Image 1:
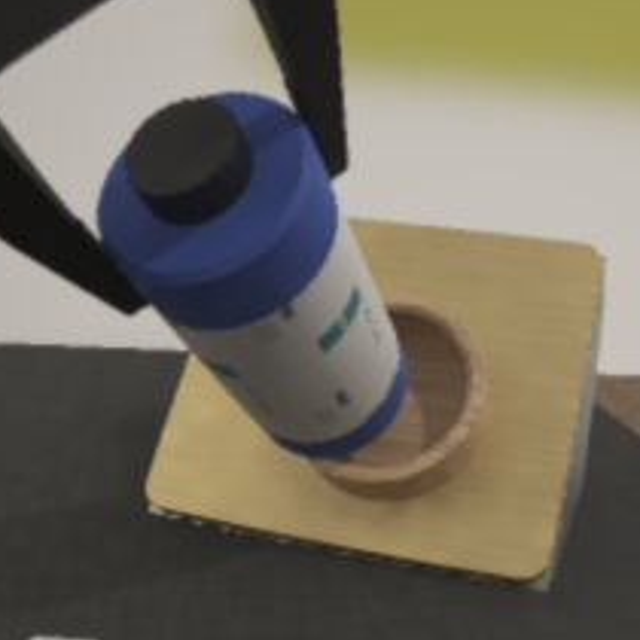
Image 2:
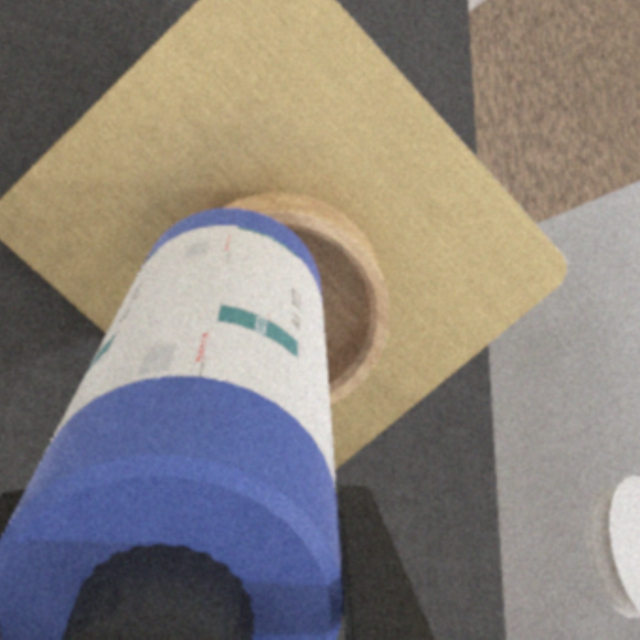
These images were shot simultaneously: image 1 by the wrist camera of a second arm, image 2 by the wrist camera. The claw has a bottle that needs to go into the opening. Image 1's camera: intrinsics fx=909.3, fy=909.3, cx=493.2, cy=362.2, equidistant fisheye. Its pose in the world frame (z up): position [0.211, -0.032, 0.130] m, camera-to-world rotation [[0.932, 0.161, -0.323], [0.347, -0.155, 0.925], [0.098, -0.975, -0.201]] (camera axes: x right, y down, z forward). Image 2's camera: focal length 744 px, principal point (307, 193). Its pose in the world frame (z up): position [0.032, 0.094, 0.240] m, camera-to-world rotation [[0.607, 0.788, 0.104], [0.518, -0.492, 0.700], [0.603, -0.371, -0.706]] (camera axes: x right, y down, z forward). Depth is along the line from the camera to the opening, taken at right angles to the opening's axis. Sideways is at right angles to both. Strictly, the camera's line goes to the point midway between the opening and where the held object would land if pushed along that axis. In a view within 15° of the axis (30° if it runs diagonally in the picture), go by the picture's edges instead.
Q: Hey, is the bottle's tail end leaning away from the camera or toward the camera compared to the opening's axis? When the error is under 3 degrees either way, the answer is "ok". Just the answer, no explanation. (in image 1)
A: ok
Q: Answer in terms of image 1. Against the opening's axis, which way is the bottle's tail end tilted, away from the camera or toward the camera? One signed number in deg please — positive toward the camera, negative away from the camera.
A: +1
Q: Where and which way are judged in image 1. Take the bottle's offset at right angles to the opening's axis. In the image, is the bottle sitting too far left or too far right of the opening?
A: Left
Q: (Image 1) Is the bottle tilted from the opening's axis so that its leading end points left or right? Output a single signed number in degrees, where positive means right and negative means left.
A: +1
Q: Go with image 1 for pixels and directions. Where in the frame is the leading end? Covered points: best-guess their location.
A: (329, 384)
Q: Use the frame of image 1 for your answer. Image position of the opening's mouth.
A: (379, 383)
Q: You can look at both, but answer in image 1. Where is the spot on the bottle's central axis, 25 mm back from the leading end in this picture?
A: (309, 352)
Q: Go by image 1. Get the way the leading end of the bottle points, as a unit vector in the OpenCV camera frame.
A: [0.10, 0.41, 0.91]
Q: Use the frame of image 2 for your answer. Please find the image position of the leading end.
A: (231, 290)
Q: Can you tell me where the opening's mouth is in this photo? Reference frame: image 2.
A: (277, 318)
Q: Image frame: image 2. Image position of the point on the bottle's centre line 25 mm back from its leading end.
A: (223, 329)
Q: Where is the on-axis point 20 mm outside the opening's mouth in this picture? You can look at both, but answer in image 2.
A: (277, 349)
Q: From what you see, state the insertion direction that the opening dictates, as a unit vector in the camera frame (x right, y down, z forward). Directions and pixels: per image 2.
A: [-0.03, -0.27, 0.96]
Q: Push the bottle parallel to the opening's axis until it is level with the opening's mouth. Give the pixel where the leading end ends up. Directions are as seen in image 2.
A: (231, 289)
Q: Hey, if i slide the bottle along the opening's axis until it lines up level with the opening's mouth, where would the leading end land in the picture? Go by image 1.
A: (330, 385)
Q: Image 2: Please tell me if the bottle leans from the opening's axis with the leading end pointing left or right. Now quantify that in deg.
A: 1 degree right
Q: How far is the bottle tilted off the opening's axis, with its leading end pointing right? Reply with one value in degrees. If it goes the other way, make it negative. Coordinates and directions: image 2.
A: +1
